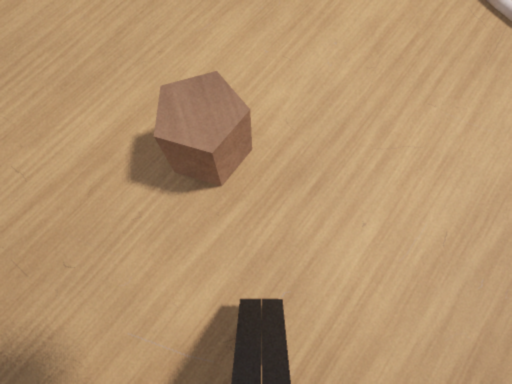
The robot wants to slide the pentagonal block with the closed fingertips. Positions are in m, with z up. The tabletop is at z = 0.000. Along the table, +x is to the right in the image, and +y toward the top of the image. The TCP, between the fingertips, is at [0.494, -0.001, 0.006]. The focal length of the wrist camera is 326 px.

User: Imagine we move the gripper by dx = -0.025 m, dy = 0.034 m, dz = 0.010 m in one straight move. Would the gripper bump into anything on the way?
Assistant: No.

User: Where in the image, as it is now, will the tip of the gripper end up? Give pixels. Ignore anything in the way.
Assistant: [195, 217]
